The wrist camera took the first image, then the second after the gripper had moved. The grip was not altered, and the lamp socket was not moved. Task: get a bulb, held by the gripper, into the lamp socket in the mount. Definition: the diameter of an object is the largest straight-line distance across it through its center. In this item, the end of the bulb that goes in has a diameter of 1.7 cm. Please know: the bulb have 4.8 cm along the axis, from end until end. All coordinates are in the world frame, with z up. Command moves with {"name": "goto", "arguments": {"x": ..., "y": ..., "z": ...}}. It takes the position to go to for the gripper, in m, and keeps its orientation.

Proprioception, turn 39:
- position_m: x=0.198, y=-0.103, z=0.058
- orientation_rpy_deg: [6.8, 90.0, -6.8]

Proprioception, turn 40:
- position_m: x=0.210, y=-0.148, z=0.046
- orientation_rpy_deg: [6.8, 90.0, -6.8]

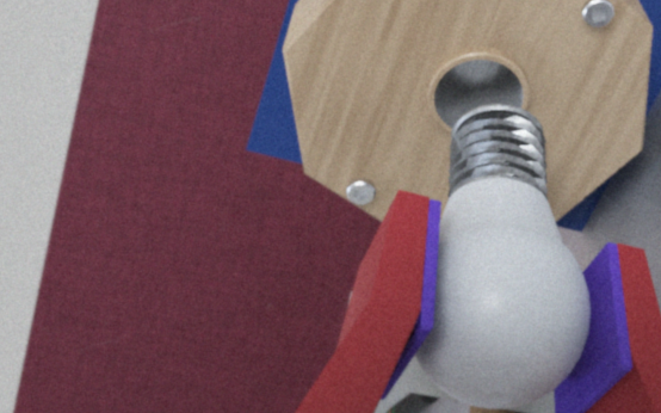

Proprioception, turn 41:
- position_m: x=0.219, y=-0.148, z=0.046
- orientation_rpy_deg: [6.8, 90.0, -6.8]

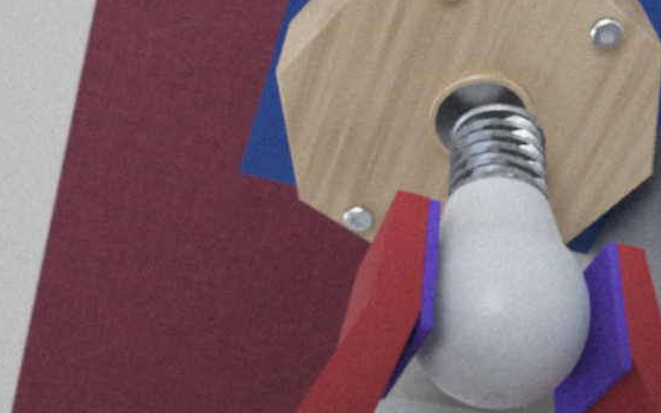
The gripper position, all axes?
x=0.219, y=-0.148, z=0.046
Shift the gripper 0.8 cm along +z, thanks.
{"name": "goto", "arguments": {"x": 0.219, "y": -0.148, "z": 0.054}}
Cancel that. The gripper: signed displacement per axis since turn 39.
x=0.021, y=-0.045, z=-0.012
